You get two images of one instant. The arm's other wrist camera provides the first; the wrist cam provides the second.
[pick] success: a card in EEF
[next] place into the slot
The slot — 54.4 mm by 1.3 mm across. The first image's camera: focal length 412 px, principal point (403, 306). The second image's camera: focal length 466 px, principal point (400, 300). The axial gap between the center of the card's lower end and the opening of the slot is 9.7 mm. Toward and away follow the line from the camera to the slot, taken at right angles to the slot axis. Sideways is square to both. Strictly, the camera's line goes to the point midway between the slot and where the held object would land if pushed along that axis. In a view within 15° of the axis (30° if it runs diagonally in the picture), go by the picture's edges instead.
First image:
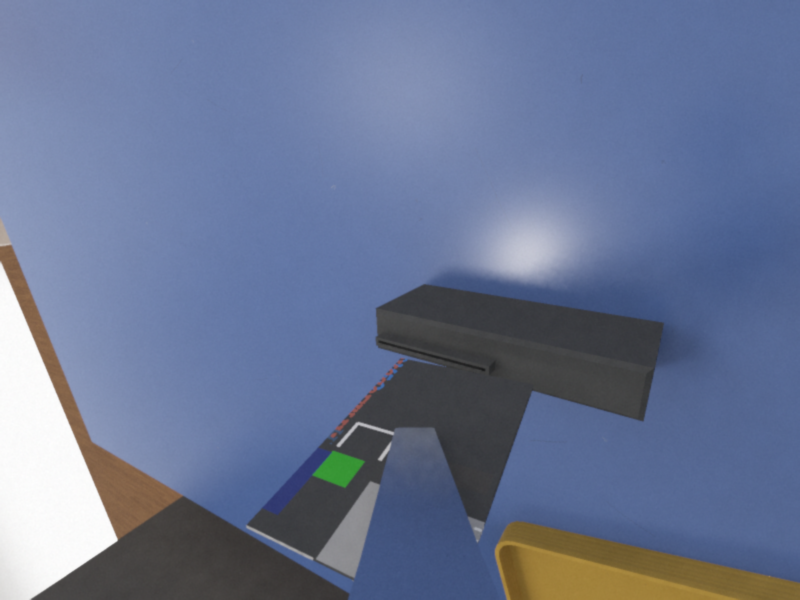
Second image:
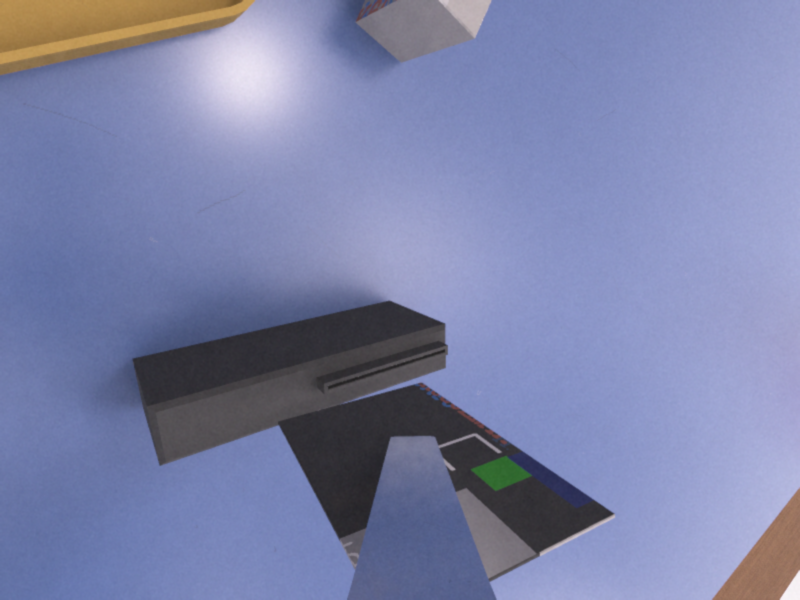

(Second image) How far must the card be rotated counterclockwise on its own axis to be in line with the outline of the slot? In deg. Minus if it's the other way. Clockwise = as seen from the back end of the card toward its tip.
0
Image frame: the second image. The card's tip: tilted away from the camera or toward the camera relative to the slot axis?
away
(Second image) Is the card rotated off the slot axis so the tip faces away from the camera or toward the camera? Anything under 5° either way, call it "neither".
away
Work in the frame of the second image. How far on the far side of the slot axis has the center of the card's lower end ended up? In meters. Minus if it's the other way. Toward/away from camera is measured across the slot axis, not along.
-0.013
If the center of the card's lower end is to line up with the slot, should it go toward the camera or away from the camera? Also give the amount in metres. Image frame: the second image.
away, 0.013 m
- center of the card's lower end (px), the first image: (462, 370)
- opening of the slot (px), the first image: (427, 354)
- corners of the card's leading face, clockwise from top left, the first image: (404, 358), (530, 383), (530, 385), (404, 360)
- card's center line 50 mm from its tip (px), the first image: (405, 458)
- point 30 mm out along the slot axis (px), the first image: (387, 385)
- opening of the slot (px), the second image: (391, 367)
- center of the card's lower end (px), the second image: (354, 401)
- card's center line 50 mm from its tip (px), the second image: (424, 472)
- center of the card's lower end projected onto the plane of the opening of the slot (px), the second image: (341, 391)
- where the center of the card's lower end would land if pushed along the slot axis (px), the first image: (473, 360)
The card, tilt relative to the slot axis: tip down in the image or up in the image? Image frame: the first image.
up
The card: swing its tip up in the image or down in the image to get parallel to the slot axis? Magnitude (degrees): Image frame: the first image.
down, 8°
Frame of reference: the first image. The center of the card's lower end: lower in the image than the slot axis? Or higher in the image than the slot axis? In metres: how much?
lower, 0.014 m
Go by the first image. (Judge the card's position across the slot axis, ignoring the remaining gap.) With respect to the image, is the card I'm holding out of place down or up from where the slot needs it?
down
